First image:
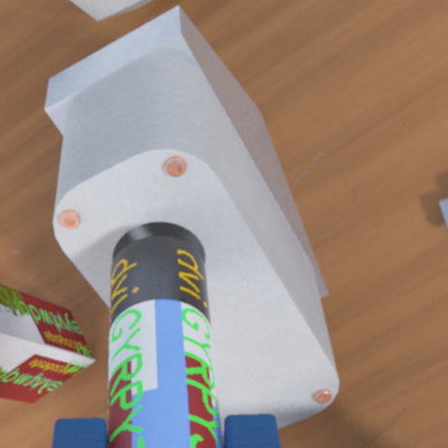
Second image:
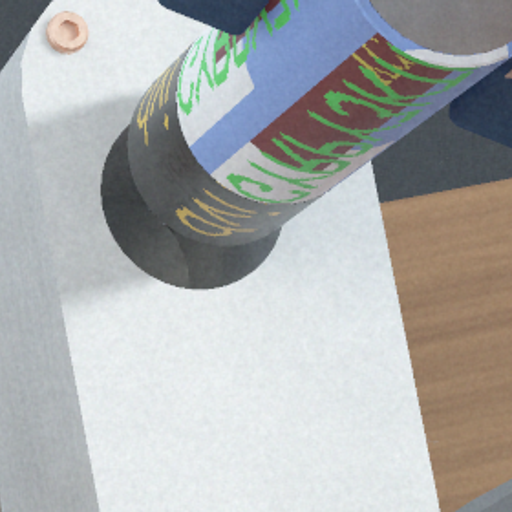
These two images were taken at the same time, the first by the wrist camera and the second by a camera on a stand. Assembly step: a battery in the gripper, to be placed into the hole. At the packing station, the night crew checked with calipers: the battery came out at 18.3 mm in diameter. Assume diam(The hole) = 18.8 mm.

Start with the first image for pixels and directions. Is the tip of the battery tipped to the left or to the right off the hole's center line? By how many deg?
left, 1 deg

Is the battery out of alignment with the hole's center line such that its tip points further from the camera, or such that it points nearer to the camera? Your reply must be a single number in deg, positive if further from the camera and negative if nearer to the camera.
-1

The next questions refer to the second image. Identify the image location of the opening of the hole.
(193,196)

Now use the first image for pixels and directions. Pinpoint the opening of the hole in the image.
(158,260)

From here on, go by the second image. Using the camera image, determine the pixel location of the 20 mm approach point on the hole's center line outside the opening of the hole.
(251,141)

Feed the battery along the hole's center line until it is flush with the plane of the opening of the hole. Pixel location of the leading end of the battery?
(198,172)

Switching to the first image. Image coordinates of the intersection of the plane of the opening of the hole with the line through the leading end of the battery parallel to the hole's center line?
(157,250)

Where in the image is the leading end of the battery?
(158,272)

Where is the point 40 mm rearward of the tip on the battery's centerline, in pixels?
(164,432)

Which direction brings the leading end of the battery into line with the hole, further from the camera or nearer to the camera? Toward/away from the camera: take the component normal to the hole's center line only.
further

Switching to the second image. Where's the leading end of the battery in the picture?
(218,153)

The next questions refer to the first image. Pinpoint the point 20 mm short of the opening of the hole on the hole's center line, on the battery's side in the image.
(160,326)

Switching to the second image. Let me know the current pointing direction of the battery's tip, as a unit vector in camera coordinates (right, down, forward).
[-0.30, 0.12, 0.95]

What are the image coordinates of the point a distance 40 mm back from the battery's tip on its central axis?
(350,39)

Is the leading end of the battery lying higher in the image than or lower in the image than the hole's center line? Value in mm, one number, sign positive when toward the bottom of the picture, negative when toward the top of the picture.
-2.4

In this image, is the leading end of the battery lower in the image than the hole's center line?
no
